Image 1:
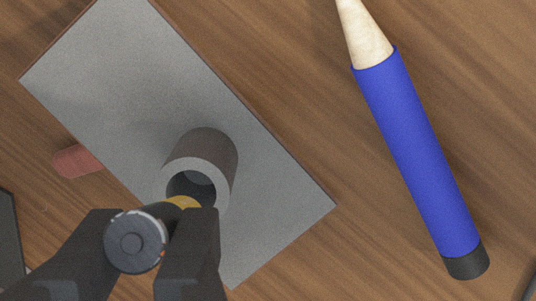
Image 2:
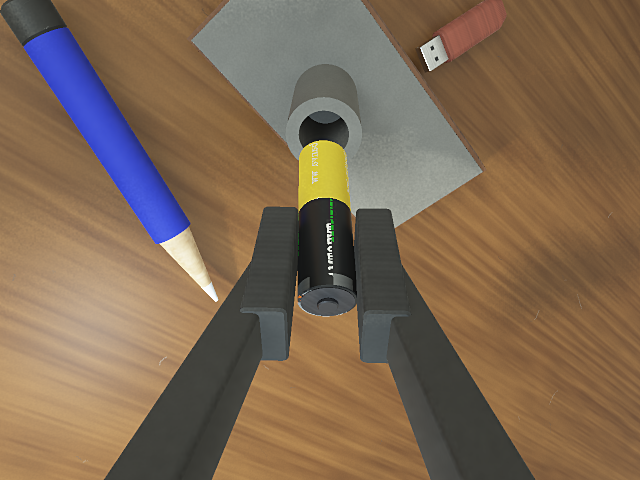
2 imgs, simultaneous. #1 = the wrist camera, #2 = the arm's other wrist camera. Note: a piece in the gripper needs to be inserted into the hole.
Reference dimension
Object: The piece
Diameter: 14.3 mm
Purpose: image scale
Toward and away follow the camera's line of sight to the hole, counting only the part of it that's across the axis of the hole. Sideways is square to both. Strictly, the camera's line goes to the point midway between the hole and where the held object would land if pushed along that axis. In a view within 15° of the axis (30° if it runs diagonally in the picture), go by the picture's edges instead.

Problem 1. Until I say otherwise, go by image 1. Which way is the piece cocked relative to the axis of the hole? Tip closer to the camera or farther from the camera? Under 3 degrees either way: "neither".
farther
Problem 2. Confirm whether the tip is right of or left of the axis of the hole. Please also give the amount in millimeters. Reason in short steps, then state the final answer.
Tip at (181, 219), hole at (191, 194)
Gap along the axis ≈ 19.5 mm
Pushed straight in, it lands at (191, 196)
Its miss has a component of 0.8 px right
Scale that way ≈ 3.04 px/mm
Offset = 0.8 / 3.04 = 0.3 mm
Answer: right, 0.3 mm
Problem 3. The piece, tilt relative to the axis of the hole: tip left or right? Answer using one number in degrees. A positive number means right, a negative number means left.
+9
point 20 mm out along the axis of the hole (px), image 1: (181, 217)
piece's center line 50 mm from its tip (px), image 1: (132, 243)
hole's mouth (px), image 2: (323, 135)
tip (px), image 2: (322, 158)
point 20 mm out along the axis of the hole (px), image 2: (322, 161)
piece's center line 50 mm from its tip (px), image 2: (327, 302)
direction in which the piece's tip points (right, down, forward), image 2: [-0.02, -0.79, 0.62]
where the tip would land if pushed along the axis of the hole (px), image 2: (323, 133)
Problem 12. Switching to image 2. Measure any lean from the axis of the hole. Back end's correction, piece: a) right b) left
b
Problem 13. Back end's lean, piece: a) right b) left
a
